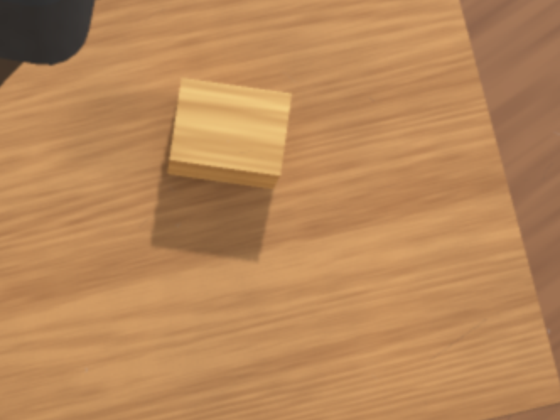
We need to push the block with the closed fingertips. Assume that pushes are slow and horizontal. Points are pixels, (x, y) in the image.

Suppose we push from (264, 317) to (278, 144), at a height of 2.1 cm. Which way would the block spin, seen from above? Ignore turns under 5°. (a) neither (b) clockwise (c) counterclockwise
c
